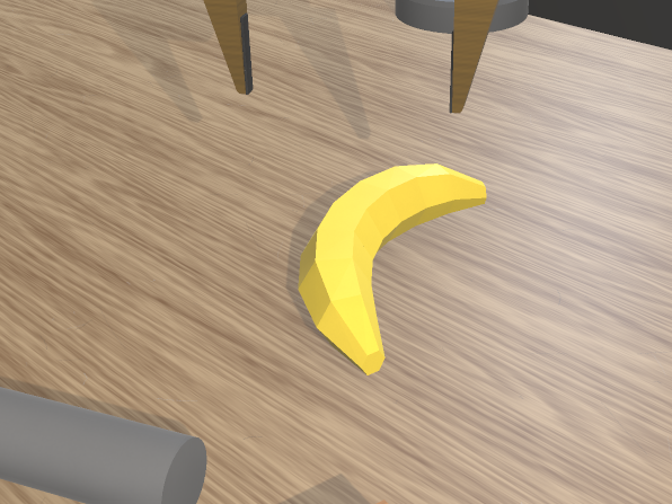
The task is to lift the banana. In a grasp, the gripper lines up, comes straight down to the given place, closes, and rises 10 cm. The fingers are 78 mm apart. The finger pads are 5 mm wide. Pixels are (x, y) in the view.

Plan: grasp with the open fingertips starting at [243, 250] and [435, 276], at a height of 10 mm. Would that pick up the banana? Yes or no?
Yes
